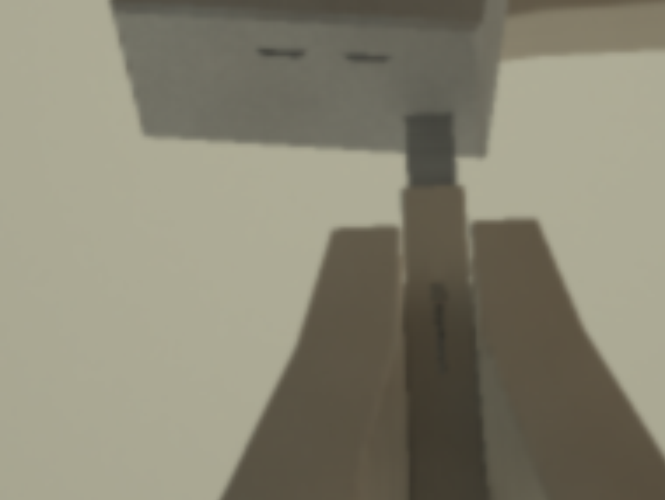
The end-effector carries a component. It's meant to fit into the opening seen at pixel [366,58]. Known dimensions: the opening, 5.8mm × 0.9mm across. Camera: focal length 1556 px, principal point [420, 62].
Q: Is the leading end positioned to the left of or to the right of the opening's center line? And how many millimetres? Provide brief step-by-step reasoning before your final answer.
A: Leading end at [428, 116], opening at [366, 58]
Gap along the axis ≈ 0.6 mm
Pushed straight in, it lands at [429, 112]
Its miss has a component of 72.4 px to the right
Scale that way ≈ 9.28 px/mm
Offset = 72.4 / 9.28 = 7.8 mm
Final answer: Right, 7.8 mm
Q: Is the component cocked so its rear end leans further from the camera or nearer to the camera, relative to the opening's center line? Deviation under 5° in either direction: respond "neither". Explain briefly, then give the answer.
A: If it were straight, the component would be seen about 48° from end-on
It's seen about 40° from end-on
Its rear end leans 48 - 40 = 8° nearer to the camera, so its leading end points further from the camera
Final answer: Nearer
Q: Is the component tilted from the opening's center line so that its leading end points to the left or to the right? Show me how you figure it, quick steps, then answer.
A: Leading end at [428, 116]
30 mm back along its center line: [439, 321]
If it were straight, that would be at [389, 344]
The difference has a component of 44.1 px to the right
At about 10.55 px/mm, that's 44.1 / 10.55 = 4.2 mm
Its rear end leans asin(4.2 / 30) = 8° that way, so its leading end points to the left
Final answer: Left
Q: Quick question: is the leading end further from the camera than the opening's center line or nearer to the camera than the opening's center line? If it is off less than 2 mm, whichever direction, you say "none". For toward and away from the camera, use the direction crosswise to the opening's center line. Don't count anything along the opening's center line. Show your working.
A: Leading end at [428, 116], opening at [366, 58]
Gap along the axis ≈ 0.6 mm
Pushed straight in, it lands at [429, 112]
Its miss has a component of 41.0 px further from the camera
Scale that way ≈ 6.37 px/mm
Offset = 41.0 / 6.37 = 6.4 mm
Final answer: Further
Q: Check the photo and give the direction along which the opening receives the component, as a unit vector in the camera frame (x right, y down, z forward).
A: [0.13, -0.70, 0.70]
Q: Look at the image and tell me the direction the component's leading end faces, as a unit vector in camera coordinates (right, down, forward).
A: [-0.03, -0.62, 0.79]
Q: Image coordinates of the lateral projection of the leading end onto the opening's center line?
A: [365, 61]
